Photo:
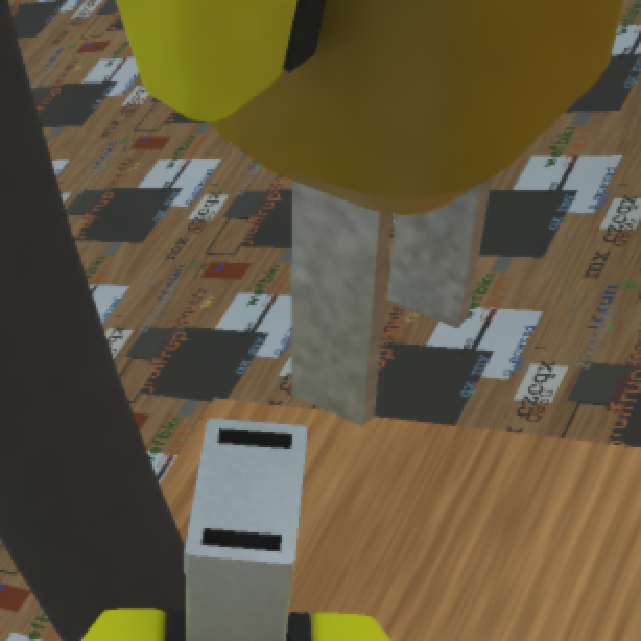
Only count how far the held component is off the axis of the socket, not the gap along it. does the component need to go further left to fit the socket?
yes

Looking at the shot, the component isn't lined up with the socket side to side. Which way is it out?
Right

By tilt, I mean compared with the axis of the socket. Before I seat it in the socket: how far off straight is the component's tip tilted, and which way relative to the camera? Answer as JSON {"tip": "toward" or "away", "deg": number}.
{"tip": "away", "deg": 2}

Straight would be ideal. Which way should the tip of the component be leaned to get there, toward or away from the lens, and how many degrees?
Toward the lens, 2°

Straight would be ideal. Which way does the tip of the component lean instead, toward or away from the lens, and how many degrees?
Away from the lens, 2°

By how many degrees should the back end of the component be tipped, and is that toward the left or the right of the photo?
4°, toward the right.

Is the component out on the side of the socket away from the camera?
No

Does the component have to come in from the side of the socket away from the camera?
No

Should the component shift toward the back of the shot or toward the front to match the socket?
Toward the back

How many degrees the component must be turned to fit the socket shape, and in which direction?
32° counterclockwise

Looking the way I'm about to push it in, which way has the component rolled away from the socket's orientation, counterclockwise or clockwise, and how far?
Clockwise, 32°.

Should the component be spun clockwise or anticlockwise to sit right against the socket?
anticlockwise
